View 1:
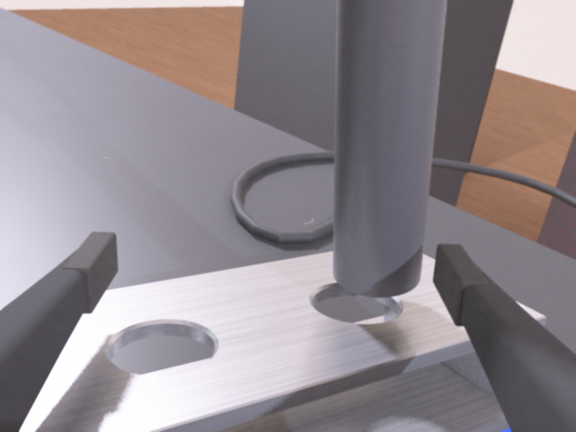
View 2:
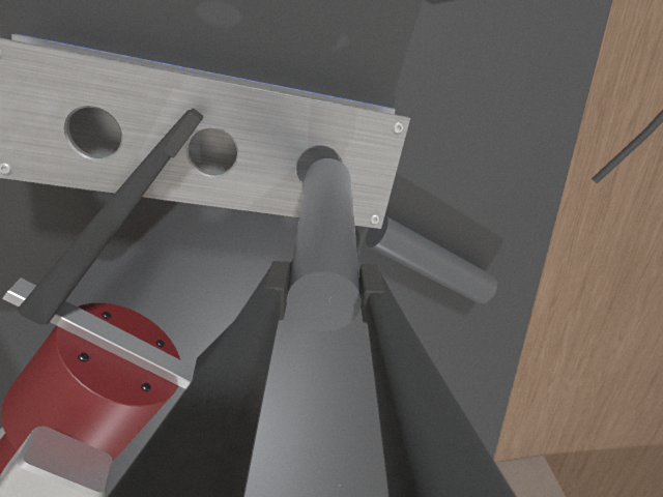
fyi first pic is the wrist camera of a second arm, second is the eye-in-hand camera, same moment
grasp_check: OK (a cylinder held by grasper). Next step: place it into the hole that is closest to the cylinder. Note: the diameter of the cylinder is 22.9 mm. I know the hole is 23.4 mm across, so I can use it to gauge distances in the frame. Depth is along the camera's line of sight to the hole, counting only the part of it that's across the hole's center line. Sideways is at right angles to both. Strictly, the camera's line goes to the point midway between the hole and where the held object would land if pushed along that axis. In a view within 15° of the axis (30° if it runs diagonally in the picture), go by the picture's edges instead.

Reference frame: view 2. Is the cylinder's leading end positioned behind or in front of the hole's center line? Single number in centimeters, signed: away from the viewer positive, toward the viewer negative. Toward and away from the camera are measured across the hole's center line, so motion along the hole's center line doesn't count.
0.43
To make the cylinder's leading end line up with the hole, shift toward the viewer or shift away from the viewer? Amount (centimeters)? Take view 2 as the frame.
0.43 cm toward
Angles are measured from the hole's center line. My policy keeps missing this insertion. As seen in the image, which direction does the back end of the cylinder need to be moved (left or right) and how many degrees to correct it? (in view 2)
Right, 10 degrees
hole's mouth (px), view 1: (356, 301)
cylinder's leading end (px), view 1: (376, 272)
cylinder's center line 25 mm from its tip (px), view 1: (381, 185)
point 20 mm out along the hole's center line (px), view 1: (362, 230)
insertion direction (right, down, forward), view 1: [-0.05, 0.95, 0.32]
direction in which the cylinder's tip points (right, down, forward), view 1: [0.02, 0.88, 0.47]
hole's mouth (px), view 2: (319, 169)
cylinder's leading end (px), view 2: (328, 180)
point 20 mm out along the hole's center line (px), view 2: (324, 181)
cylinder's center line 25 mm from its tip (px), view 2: (327, 200)
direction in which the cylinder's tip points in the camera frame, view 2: [0.01, -0.50, 0.86]
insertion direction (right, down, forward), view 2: [-0.15, -0.43, 0.89]
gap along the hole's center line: 0.87 cm
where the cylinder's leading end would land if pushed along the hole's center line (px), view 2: (325, 175)
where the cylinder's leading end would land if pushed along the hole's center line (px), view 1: (373, 302)
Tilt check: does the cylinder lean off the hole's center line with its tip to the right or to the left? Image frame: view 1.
right
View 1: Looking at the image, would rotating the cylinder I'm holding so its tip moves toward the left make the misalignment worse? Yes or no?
No
